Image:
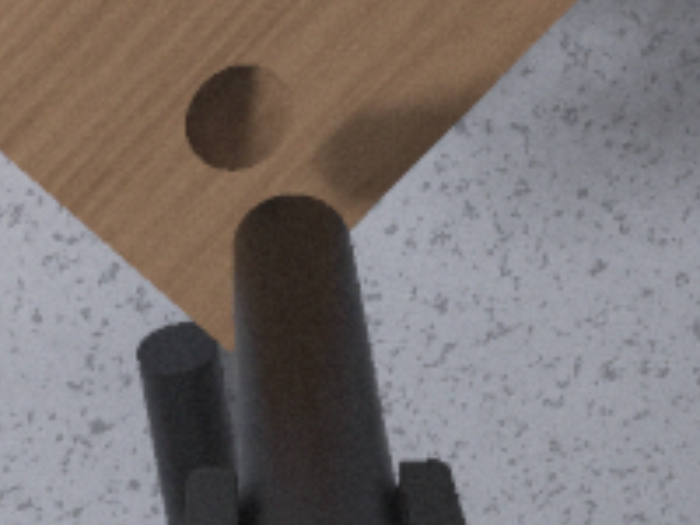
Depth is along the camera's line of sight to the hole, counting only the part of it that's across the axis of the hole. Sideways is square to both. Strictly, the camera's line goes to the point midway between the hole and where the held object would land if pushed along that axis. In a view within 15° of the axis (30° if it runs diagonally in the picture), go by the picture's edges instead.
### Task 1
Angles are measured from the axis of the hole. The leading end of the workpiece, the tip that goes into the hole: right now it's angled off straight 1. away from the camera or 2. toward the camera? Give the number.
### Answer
1
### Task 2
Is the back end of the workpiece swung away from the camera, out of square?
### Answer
No
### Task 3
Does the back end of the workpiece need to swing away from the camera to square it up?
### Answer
Yes
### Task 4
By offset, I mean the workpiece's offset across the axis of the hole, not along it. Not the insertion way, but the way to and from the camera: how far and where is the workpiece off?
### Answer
7 mm too far from the camera
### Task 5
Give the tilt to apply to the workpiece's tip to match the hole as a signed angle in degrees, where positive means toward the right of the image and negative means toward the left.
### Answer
-14°
